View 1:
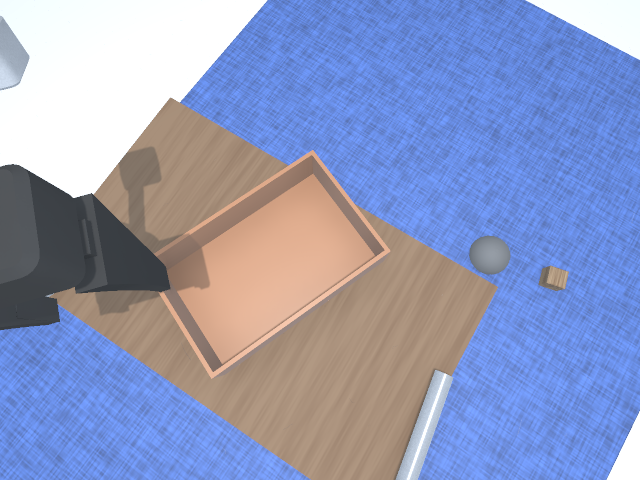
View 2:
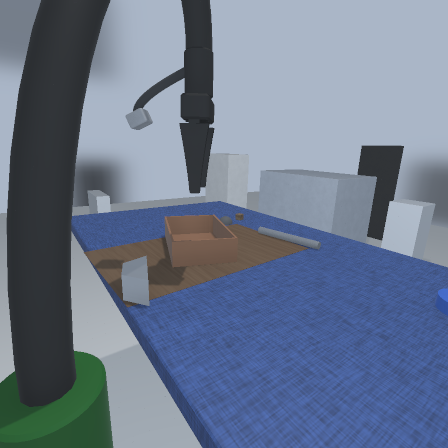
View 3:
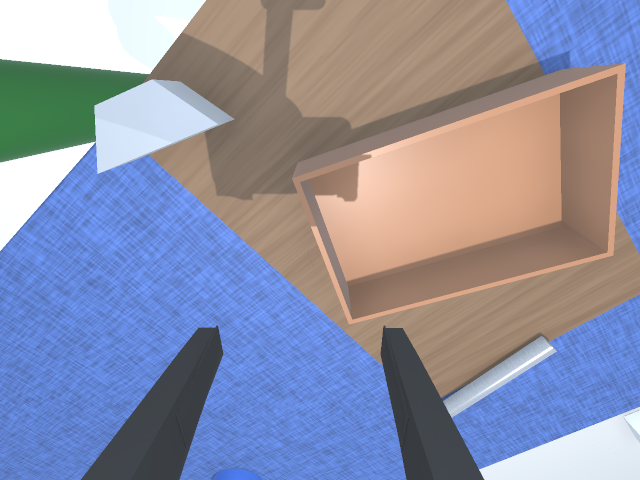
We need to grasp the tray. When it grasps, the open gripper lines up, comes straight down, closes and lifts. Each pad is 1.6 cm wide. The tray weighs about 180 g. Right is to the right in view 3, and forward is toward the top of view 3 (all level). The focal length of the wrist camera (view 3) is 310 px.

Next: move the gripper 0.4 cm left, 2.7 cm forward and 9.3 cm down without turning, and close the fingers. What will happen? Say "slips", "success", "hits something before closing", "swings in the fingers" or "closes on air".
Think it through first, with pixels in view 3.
Open fingertips: [251, 209] and [356, 208]
Their height above the table: 5.4 cm
Way in: clear.
Between the pads: nothing. They close 0.3 cm short of it.
Answer: closes on air

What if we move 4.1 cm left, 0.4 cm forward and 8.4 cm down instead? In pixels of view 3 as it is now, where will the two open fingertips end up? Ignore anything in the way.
[196, 245] and [300, 245]

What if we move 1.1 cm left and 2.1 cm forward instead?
[187, 300] and [359, 300]

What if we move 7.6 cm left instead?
[49, 338] and [208, 338]
